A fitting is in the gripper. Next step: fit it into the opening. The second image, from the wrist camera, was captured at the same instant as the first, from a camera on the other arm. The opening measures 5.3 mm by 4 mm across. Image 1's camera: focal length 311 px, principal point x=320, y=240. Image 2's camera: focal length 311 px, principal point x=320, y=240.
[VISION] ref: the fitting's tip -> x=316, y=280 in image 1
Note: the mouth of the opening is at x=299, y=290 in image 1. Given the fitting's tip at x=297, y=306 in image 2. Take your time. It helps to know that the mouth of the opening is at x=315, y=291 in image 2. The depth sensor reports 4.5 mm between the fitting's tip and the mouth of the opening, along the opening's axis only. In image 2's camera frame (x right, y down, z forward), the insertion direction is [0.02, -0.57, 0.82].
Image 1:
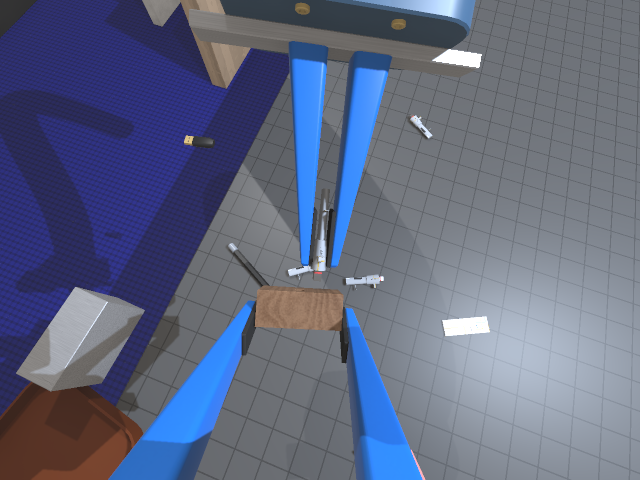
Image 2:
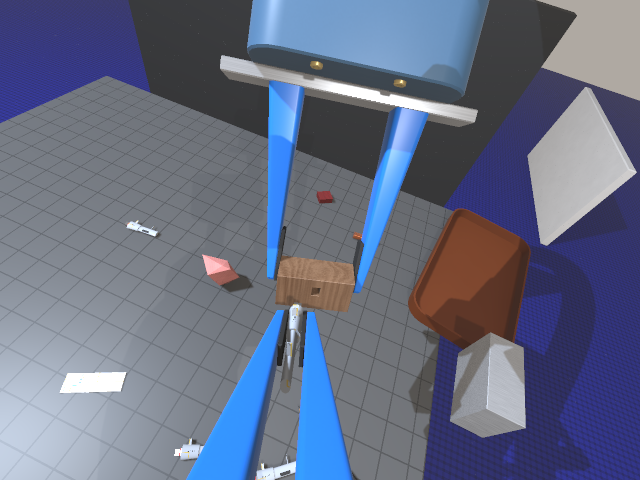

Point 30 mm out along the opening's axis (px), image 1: x=303, y=225
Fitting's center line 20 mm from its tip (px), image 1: x=320, y=239
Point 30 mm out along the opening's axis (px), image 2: x=313, y=342
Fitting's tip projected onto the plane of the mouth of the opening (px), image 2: x=298, y=299
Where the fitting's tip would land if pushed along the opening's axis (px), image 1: x=316, y=289
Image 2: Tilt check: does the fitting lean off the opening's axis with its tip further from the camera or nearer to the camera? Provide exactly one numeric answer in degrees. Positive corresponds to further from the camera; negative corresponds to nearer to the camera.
5.3
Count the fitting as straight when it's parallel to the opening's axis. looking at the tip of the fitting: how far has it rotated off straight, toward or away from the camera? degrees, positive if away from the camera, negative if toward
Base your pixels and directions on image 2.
+5.3°
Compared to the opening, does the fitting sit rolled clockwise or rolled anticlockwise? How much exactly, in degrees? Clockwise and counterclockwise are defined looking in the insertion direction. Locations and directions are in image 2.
Can't tell exactly from this view: somewhere between 14.0° clockwise and 19.0° anticlockwise. I'd look again from closer, or from another side.
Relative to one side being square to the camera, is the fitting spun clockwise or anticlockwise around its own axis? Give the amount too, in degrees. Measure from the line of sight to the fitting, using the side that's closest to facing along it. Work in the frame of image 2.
Hard to tell from this view: probably between 22.0° clockwise and 10.0° anticlockwise. A closer look or another angle would help.
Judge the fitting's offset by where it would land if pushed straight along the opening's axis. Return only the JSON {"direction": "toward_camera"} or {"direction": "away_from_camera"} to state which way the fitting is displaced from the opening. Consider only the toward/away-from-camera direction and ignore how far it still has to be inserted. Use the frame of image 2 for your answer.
{"direction": "away_from_camera"}
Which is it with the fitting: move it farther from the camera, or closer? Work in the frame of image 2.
Move it closer to the camera, 6.4 mm.
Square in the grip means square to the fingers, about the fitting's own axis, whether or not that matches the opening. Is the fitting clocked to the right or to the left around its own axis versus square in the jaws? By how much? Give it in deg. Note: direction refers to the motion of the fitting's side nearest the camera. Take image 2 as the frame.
Unclear from this view: somewhere between 8.0° left and 25.0° right. A closer look or another angle would help.
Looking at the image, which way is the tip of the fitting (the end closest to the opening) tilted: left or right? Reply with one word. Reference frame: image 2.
right
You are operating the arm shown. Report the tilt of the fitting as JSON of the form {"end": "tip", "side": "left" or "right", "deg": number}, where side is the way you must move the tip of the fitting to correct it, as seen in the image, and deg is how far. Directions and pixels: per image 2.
{"end": "tip", "side": "left", "deg": 1.7}
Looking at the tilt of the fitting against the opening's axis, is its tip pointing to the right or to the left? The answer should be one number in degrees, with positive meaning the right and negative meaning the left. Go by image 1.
-2.1
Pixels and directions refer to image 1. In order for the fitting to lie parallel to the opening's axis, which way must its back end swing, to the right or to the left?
Left
